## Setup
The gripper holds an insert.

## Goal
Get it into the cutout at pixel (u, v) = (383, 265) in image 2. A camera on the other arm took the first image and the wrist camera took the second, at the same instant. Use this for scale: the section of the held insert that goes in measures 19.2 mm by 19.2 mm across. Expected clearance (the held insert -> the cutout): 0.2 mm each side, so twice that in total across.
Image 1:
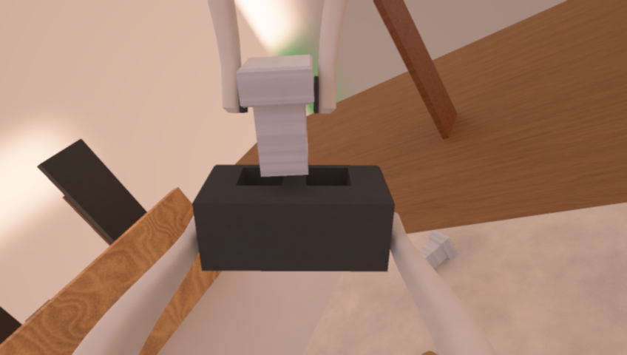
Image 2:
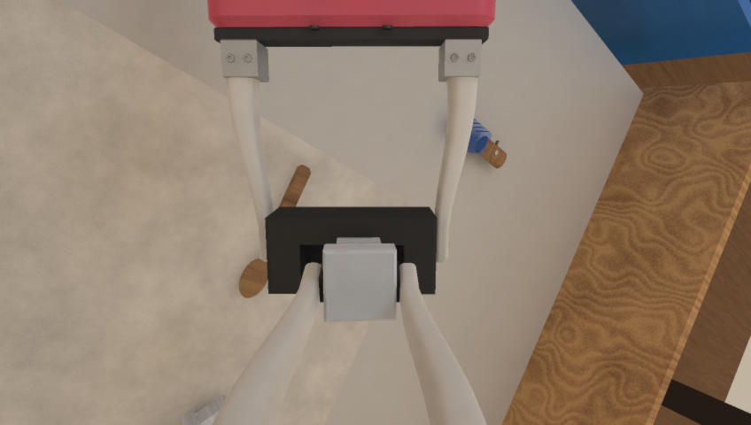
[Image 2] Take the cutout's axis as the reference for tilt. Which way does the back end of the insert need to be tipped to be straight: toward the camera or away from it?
The back end needs to be tipped away from the camera.

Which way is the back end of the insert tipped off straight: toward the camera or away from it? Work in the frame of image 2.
The back end is tipped toward the camera.

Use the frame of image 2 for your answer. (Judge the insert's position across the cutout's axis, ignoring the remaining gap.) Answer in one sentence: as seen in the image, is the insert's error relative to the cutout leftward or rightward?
Its error is leftward.

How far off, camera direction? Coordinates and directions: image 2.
5 mm too close to the camera.

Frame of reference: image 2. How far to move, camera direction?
5 mm away from the camera.

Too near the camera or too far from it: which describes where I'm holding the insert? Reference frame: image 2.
Too near the camera.

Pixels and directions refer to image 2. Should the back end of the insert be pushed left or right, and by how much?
Left, 3°
